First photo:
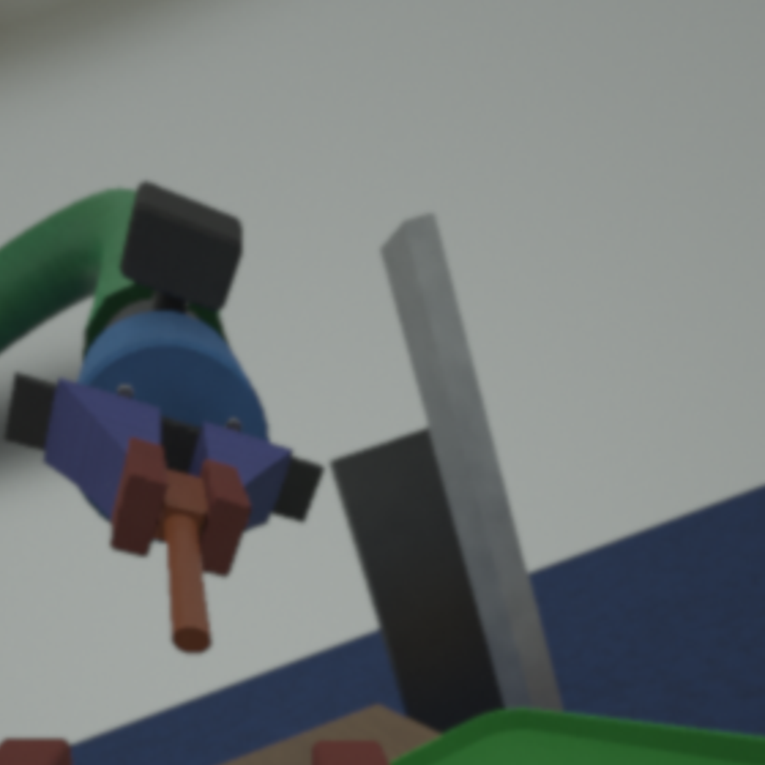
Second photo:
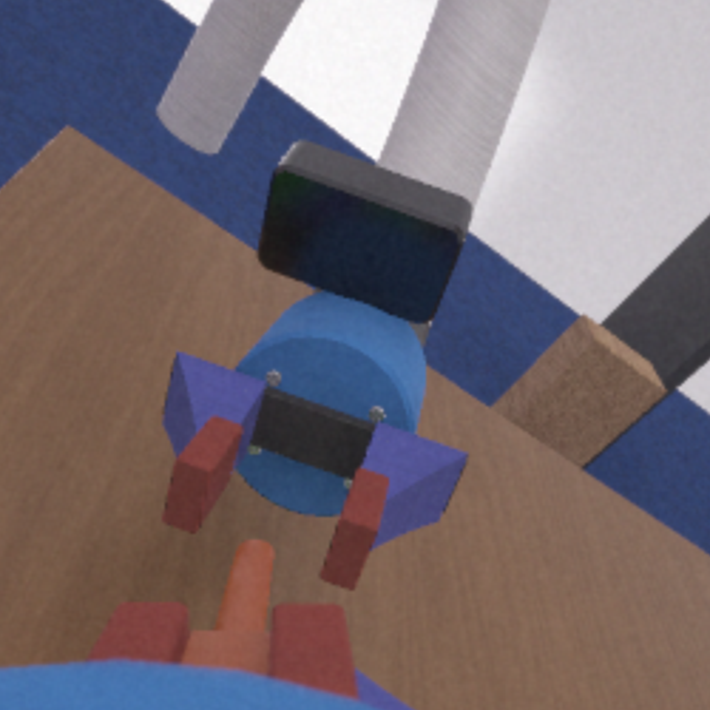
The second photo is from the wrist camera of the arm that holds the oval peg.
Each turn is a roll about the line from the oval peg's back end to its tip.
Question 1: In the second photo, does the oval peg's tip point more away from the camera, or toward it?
Away
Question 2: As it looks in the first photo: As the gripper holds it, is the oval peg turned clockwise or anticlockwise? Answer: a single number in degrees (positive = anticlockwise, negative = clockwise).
1.4
